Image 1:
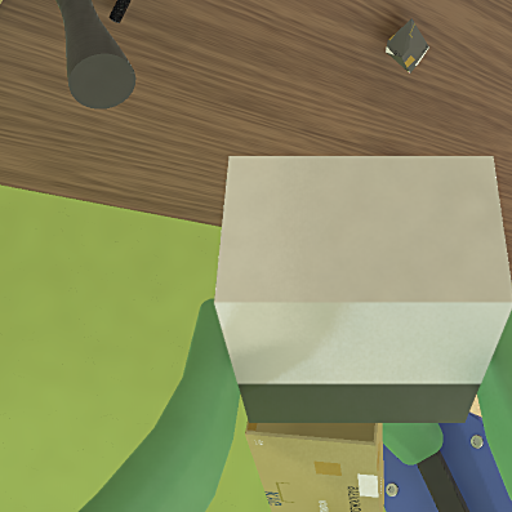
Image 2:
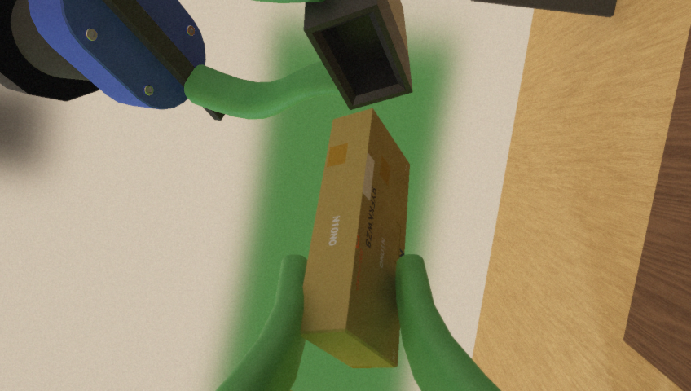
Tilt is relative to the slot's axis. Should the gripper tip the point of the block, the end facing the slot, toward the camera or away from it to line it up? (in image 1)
Toward the camera

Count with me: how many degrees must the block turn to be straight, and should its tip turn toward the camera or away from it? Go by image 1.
7 degrees, toward the camera.

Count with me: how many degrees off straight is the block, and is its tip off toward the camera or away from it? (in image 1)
7 degrees, away from the camera.

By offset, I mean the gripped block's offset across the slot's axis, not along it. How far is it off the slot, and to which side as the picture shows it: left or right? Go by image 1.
8 mm to the left

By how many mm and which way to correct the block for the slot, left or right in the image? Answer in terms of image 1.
8 mm right

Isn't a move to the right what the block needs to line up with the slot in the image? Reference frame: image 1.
Yes

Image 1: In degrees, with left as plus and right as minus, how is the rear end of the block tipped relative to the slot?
-3°

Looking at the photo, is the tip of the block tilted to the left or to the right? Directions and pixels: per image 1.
To the left.
